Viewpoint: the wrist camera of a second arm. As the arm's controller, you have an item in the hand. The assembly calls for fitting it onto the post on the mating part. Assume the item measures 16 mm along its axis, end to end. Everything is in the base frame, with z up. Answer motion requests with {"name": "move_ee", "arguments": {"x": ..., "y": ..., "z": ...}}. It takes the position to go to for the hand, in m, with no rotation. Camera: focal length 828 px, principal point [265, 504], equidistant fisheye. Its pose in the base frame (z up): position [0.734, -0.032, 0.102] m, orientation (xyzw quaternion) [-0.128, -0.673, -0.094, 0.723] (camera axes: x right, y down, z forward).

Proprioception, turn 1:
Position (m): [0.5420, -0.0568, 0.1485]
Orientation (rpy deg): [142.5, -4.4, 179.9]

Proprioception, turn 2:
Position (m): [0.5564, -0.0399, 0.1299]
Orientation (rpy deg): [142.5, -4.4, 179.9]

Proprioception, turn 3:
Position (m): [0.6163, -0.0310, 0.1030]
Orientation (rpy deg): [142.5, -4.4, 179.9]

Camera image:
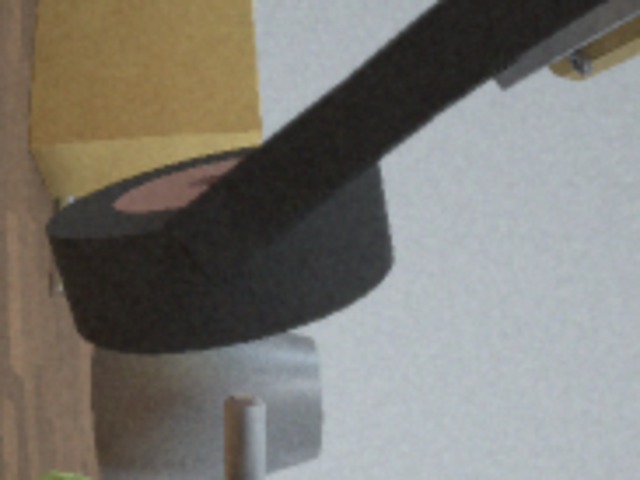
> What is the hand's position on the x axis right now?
0.6163
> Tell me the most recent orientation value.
[142.5, -4.4, 179.9]
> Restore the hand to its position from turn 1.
{"name": "move_ee", "arguments": {"x": 0.5420, "y": -0.0568, "z": 0.1485}}
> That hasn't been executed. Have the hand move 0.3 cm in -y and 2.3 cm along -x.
{"name": "move_ee", "arguments": {"x": 0.5933, "y": -0.0340, "z": 0.1030}}
